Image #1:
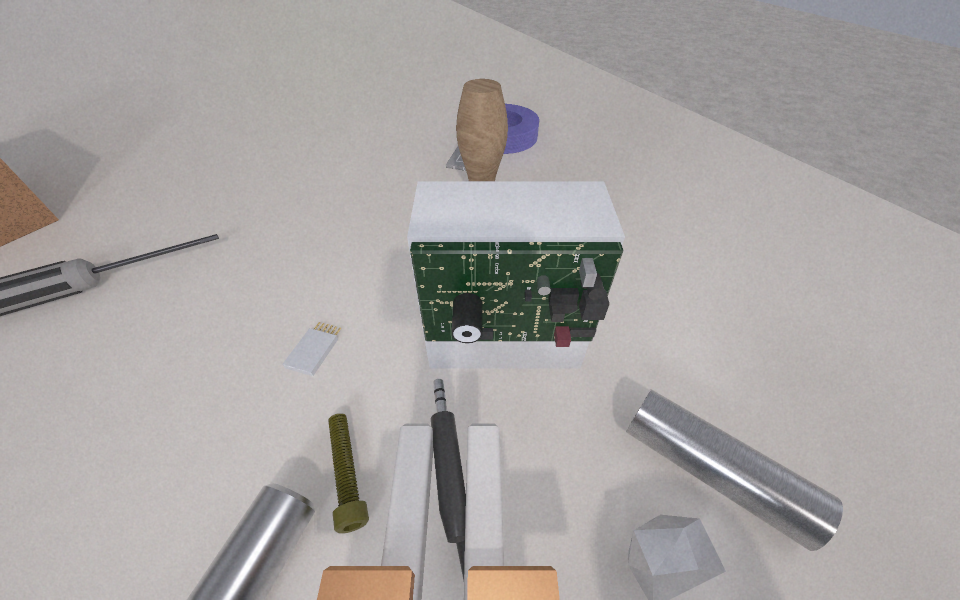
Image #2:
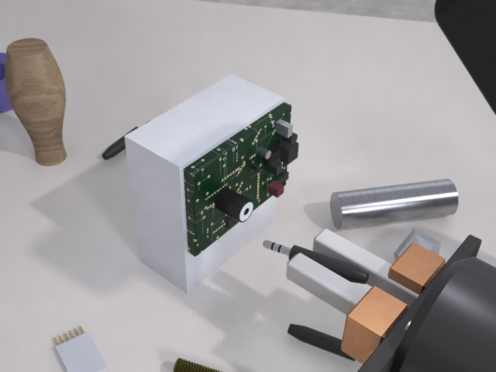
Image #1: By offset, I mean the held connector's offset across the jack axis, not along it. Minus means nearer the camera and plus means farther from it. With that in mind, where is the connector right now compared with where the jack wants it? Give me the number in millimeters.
+3 mm
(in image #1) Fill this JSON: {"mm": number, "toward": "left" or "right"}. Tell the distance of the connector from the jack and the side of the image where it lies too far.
{"mm": 9, "toward": "left"}
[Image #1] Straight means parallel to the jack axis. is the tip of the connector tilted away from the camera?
yes
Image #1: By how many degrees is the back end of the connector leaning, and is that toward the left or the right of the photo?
10°, toward the right.
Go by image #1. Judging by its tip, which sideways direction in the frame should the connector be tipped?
Right
